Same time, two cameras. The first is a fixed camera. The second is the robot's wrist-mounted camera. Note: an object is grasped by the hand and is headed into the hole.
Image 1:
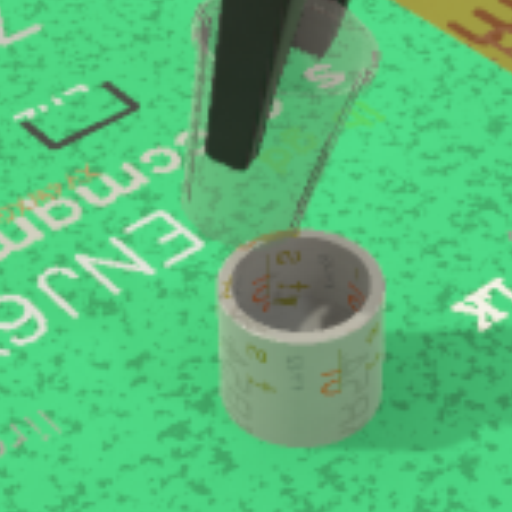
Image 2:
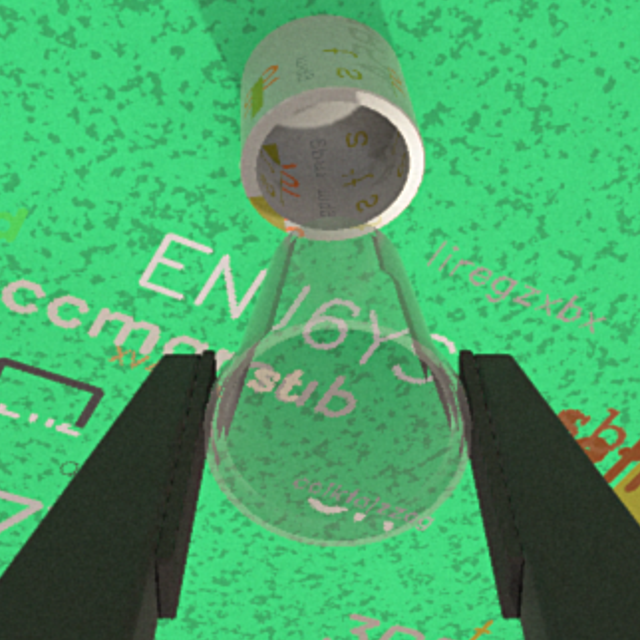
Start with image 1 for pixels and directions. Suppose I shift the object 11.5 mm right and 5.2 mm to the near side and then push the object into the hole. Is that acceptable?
No. Tilt the object's rear end 13 degrees left, pivoting on its tip. Then make that move, and push it straight in.
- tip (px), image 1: (241, 208)
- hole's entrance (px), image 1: (300, 283)
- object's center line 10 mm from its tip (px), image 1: (251, 169)
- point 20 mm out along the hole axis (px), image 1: (300, 206)
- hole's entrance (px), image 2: (333, 168)
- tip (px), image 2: (336, 279)
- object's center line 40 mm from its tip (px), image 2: (337, 428)
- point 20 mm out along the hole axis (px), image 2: (343, 238)
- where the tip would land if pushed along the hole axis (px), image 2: (329, 224)
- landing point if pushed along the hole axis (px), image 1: (242, 266)

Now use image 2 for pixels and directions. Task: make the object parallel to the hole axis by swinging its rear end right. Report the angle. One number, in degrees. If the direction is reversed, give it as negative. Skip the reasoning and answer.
+3
